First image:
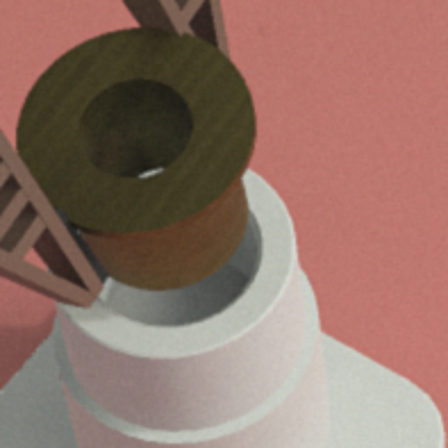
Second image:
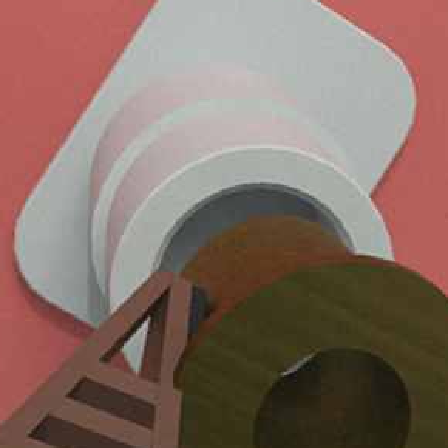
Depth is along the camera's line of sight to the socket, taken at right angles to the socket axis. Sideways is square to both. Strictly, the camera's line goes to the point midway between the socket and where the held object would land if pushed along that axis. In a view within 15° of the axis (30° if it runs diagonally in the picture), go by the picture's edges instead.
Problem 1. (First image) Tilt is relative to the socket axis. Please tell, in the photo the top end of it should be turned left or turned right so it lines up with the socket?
right
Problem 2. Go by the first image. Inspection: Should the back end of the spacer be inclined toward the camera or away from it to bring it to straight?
The back end should be inclined 4.0° away from the camera.
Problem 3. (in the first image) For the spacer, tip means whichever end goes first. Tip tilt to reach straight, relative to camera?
4.0° toward the camera.
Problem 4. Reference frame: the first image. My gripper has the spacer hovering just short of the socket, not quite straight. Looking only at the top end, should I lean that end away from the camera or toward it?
Away from the camera.
